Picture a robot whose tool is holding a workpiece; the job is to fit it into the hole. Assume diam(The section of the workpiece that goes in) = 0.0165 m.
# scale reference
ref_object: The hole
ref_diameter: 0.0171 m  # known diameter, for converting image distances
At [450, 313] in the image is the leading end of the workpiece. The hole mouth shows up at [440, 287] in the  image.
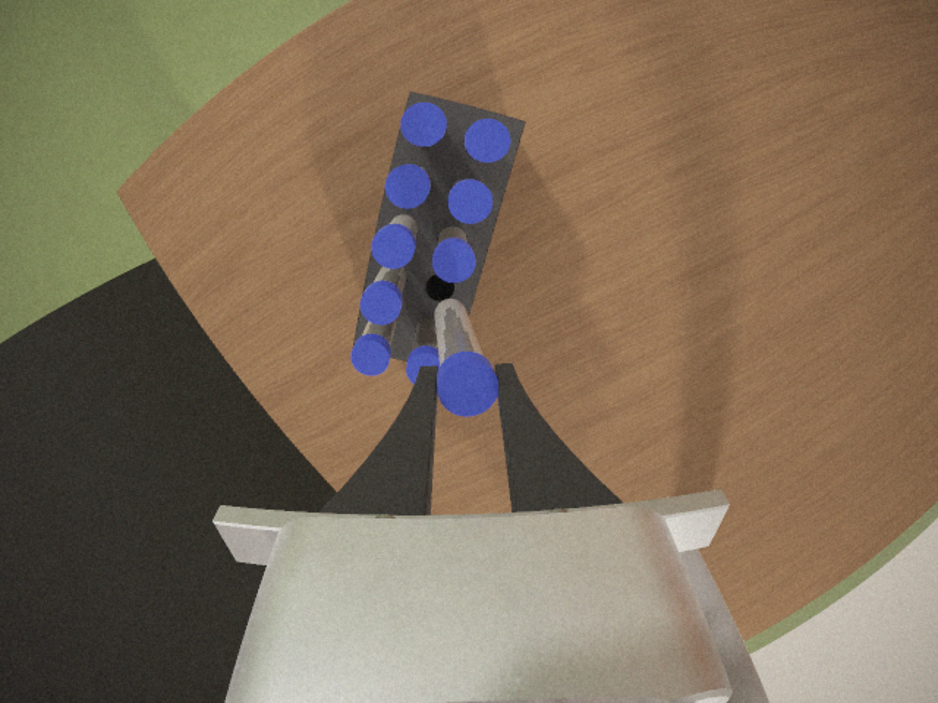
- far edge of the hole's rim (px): [440, 301]
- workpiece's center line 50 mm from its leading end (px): [457, 345]
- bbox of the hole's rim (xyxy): [425, 273, 454, 301]
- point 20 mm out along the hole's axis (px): [439, 298]
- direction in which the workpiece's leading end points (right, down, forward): [-0.10, -0.34, 0.94]
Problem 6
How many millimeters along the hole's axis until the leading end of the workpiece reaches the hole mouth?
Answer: Hard to tell from this far: roughly 15 to 42 mm. A closer look would settle it.
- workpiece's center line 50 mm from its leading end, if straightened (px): [451, 355]
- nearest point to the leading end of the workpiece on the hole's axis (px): [439, 307]
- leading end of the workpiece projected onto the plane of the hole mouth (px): [449, 293]
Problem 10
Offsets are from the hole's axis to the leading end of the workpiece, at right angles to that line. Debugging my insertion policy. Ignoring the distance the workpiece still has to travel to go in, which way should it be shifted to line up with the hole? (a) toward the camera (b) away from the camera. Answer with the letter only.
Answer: a
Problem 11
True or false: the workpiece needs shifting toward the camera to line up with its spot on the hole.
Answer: True
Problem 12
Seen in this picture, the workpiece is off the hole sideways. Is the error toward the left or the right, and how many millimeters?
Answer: Toward the right, 6 mm
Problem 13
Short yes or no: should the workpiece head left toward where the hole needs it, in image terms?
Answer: Yes
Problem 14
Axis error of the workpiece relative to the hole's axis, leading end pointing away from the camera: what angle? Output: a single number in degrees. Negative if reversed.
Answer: 5.3
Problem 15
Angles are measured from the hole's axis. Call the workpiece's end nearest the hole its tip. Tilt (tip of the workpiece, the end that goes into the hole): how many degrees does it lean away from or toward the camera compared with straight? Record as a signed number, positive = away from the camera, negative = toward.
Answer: 5.3°
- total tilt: 6.0°
